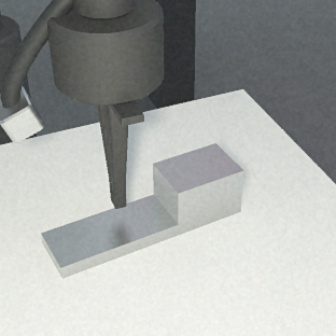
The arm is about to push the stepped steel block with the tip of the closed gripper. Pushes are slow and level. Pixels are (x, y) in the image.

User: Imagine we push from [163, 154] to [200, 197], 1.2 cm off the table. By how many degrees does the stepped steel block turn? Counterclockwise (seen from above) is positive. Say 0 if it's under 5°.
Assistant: -20
